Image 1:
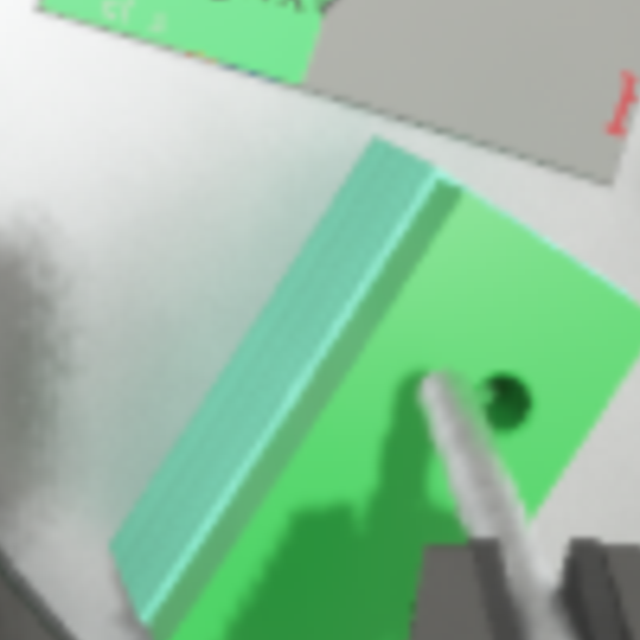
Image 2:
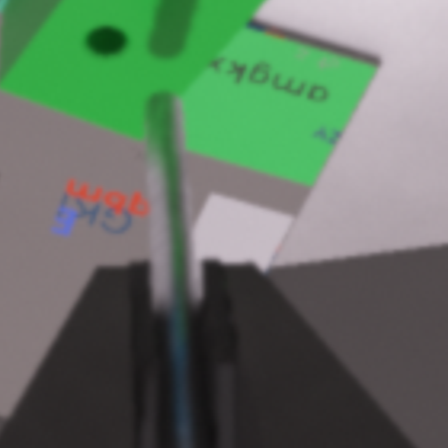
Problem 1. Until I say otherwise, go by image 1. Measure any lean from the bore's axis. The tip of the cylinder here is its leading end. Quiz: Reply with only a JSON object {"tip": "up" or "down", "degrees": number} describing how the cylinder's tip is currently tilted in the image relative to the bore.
{"tip": "up", "degrees": 12.8}
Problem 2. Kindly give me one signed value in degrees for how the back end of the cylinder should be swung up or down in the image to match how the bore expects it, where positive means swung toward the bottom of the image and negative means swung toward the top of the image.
-12.8°
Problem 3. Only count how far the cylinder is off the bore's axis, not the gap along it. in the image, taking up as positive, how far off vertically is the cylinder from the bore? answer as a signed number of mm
+2.6 mm
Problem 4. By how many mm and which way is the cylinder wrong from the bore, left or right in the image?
6.9 mm left
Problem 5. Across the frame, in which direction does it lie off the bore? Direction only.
left
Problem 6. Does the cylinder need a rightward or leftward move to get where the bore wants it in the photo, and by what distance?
Rightward, 6.9 mm
